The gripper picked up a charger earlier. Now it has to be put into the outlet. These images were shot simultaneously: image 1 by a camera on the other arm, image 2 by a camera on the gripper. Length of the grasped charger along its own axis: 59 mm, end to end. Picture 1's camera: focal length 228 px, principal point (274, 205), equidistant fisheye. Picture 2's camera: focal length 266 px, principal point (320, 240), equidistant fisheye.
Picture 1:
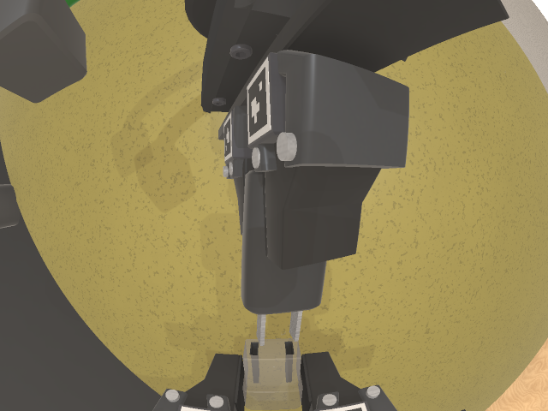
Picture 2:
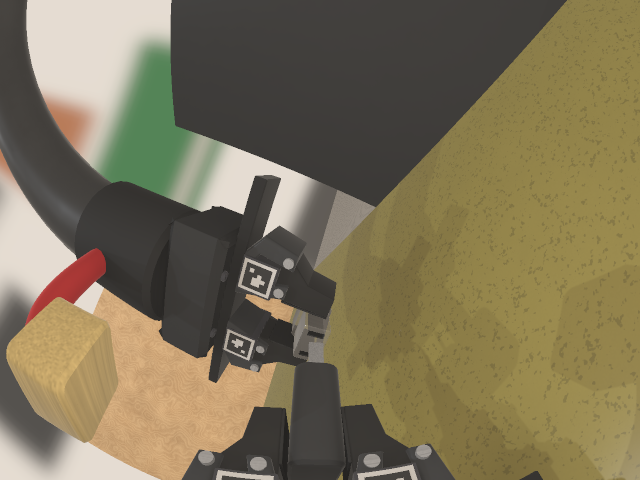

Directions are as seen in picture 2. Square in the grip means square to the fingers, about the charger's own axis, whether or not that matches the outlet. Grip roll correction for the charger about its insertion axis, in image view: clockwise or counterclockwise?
counterclockwise
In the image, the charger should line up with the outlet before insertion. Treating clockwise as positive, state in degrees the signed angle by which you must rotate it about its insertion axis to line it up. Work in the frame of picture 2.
+13.9°
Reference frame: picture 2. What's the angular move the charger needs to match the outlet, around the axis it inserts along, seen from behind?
13.9 degrees clockwise
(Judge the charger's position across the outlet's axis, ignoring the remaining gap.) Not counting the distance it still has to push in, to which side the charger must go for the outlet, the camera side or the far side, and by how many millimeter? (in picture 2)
To the camera side, 2.7 mm.
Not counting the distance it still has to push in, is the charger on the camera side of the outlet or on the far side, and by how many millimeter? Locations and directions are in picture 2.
On the far side, 2.7 mm.
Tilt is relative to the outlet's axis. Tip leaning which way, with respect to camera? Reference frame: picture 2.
Toward the camera.
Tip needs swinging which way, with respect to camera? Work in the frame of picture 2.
Away from the camera.
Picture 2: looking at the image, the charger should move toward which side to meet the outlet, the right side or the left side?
the left side
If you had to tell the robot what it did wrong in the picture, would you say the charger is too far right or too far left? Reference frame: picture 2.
I'd say it's too far right.
